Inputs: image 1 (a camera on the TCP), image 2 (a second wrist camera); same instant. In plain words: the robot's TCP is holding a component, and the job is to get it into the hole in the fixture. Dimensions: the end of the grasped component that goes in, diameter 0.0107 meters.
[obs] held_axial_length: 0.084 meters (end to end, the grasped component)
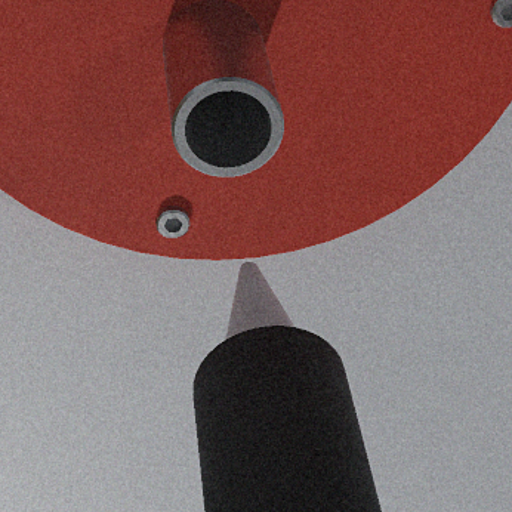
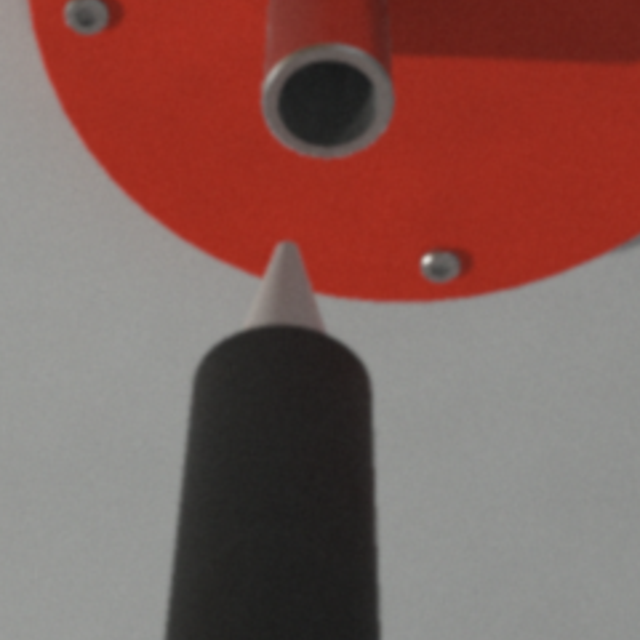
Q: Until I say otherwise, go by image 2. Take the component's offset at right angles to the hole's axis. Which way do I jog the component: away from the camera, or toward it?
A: toward
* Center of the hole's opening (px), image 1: (228, 129)
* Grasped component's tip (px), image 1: (248, 269)
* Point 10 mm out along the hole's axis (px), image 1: (235, 168)
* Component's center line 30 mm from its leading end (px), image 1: (280, 447)
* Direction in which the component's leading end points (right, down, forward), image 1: [-0.15, -0.60, 0.79]
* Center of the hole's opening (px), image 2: (327, 104)
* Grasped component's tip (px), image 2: (287, 250)
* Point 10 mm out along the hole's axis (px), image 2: (327, 153)
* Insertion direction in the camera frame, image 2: [0.06, -0.64, 0.77]
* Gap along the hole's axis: 25.9 mm
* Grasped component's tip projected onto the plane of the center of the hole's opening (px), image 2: (292, 113)
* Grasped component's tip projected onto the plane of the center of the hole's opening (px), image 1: (228, 157)
